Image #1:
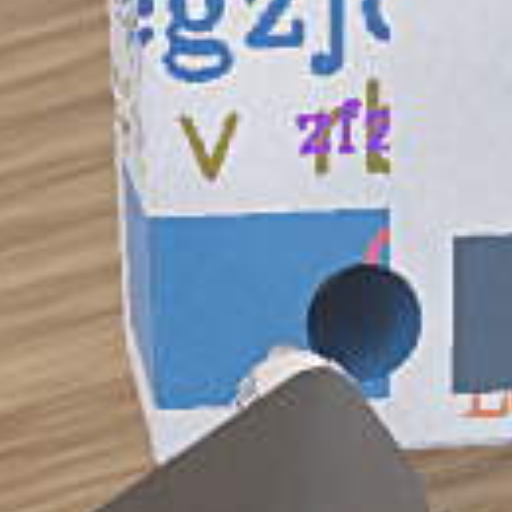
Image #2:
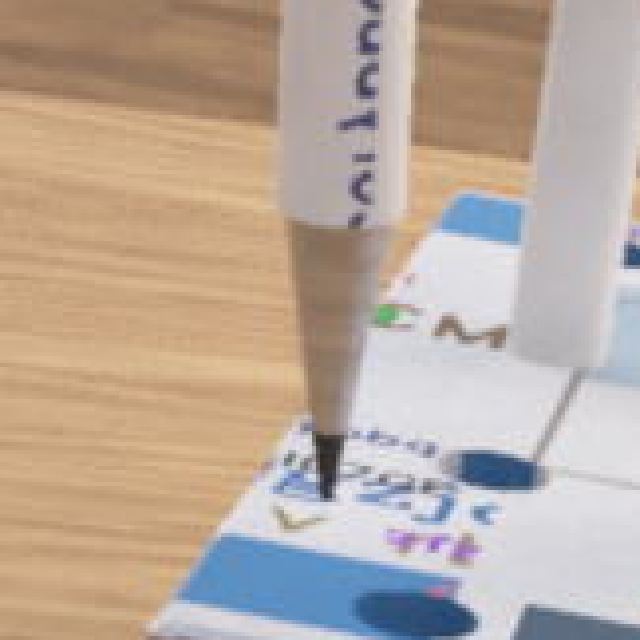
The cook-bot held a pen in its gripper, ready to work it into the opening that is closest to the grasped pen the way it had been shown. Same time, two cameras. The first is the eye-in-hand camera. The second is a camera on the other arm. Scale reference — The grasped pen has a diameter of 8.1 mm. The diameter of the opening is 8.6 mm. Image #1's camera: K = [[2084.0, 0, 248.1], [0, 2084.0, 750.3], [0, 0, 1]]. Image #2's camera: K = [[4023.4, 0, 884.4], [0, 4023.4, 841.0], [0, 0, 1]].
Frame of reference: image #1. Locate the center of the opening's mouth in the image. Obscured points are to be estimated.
(364, 323)
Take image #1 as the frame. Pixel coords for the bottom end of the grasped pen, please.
(281, 344)
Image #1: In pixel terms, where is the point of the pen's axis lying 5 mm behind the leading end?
(285, 362)
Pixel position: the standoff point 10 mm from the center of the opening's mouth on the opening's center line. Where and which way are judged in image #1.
(388, 353)
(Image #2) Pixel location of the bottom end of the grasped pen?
(326, 498)
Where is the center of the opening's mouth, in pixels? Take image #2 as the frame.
(415, 615)
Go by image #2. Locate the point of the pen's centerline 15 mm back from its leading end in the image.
(336, 276)
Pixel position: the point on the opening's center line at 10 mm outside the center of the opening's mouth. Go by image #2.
(435, 472)
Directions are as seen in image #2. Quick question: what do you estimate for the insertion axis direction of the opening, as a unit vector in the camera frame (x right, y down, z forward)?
[-0.18, 0.90, 0.40]
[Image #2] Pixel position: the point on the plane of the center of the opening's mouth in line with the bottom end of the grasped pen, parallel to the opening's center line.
(313, 593)
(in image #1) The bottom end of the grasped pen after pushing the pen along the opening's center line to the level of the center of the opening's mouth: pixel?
(270, 324)
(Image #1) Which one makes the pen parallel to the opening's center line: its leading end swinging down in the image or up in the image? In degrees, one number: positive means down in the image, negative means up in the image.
+1
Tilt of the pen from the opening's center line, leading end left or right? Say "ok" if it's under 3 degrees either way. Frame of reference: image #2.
Right
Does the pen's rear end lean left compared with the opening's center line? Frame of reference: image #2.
Yes
